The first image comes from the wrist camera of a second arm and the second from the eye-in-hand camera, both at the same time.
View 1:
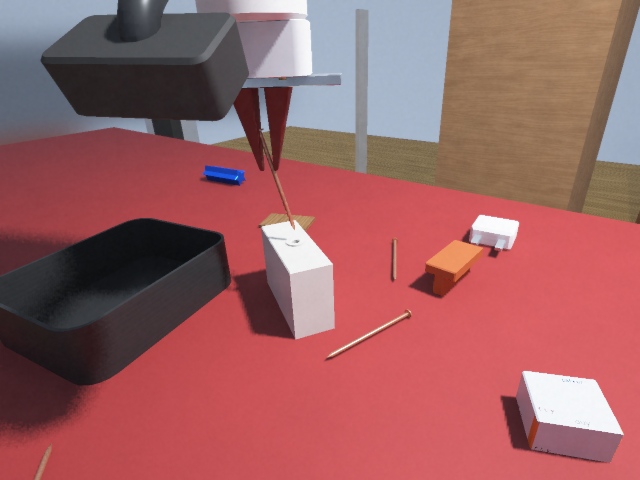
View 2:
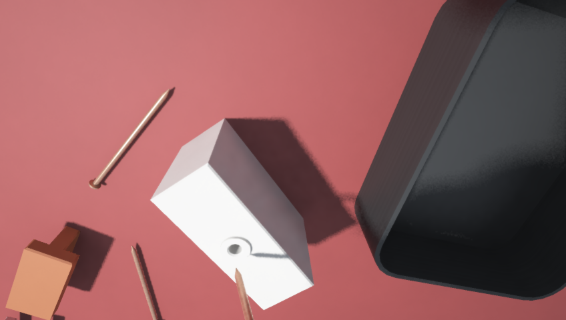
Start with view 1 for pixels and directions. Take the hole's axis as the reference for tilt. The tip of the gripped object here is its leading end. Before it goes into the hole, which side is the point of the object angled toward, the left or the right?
It's angled toward the right.
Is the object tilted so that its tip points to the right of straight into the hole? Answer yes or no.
yes
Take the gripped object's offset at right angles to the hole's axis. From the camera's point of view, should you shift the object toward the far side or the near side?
The near side
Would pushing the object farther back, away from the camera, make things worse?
Yes
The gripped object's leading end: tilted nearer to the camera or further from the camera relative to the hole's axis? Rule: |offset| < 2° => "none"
Nearer
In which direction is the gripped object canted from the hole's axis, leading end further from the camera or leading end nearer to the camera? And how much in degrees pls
Nearer, 7°
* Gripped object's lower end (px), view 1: x=294, y=230
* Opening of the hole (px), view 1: x=295, y=240
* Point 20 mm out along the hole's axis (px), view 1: x=293, y=216
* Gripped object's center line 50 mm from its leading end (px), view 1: x=271, y=166
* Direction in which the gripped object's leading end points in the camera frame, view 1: [0.30, 0.89, 0.34]
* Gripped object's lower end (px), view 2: x=236, y=267
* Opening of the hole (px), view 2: x=235, y=250
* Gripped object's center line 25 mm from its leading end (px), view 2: x=249, y=318
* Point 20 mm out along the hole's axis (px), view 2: x=230, y=286
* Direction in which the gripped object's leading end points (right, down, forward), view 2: [-0.31, -0.45, 0.84]
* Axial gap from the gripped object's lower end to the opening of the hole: 7.2 mm
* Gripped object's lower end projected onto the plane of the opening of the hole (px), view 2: x=237, y=256
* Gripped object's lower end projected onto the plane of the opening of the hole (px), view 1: x=295, y=238
